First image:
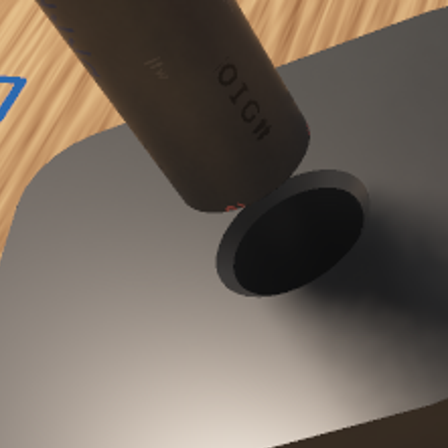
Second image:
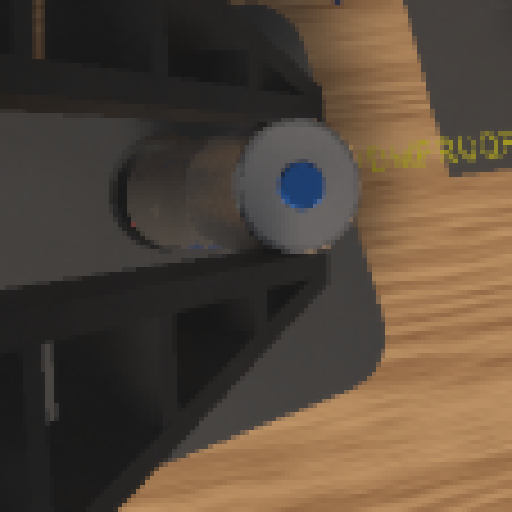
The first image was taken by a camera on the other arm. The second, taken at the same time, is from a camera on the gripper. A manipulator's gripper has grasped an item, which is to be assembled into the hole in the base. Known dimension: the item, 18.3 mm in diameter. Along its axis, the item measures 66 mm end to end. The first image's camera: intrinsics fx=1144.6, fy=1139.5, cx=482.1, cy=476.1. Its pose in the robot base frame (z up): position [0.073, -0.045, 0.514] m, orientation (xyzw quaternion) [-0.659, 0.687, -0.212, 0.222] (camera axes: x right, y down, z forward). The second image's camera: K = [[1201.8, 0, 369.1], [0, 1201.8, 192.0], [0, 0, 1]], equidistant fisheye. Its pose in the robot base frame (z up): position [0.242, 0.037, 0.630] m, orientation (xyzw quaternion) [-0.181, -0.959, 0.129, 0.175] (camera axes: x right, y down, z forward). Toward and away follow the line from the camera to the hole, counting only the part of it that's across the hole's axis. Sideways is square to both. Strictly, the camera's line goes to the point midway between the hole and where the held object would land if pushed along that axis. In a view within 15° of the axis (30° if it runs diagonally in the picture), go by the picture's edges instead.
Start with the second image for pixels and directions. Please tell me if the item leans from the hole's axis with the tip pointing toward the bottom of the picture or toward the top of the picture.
down
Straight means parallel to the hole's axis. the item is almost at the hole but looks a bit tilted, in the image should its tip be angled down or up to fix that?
its tip should be angled up.
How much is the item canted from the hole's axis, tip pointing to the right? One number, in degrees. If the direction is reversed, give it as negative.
-0.5
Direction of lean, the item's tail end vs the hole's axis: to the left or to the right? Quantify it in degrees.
right, 0.5 deg
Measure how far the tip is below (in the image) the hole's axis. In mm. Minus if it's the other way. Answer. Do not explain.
1
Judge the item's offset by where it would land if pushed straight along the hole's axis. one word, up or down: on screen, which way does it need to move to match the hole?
up
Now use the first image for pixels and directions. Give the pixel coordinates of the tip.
(245, 161)
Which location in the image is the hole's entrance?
(291, 231)
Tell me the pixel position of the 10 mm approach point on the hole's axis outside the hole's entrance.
(253, 175)
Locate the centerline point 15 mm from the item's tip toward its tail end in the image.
(181, 64)
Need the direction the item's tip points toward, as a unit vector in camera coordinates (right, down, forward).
[0.33, 0.53, 0.78]
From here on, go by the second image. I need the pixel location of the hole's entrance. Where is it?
(166, 191)
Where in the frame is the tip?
(173, 197)
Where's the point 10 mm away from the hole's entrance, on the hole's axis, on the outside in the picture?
(179, 192)
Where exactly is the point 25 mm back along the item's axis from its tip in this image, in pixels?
(212, 194)
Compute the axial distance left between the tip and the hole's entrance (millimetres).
11 mm
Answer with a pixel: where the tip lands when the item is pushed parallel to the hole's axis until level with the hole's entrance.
(159, 197)
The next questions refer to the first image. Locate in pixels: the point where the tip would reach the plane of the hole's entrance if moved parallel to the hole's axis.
(288, 224)
